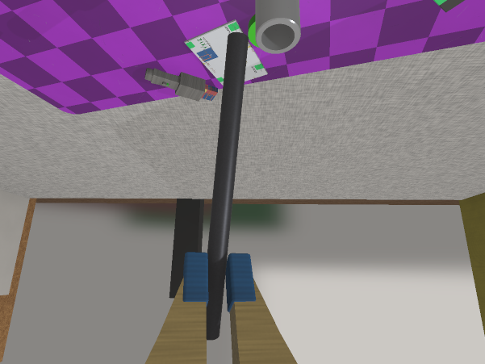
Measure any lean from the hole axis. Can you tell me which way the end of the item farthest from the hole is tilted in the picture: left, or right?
Left
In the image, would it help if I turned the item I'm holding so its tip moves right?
No
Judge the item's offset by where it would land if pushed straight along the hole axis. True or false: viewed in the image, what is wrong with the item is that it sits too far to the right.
False
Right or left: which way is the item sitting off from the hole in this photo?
left
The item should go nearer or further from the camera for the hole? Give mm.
Further, 3 mm.
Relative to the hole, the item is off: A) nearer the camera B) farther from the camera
A
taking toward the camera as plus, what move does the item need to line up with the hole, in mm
-3 mm
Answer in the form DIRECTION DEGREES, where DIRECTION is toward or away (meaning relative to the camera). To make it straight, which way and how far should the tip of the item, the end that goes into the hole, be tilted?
away 17
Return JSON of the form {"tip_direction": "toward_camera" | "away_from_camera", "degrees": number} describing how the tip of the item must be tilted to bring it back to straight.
{"tip_direction": "away_from_camera", "degrees": 17}
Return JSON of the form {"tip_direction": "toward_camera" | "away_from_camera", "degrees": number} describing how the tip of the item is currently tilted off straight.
{"tip_direction": "toward_camera", "degrees": 17}
